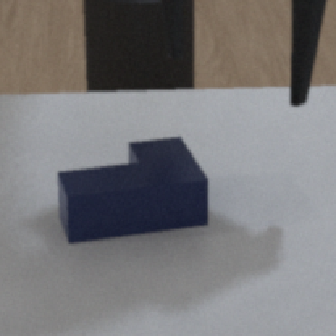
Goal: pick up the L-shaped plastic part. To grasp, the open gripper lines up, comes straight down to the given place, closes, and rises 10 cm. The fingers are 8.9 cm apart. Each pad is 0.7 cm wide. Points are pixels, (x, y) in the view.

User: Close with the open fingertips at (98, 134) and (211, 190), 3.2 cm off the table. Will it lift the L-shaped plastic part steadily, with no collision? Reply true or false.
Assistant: false
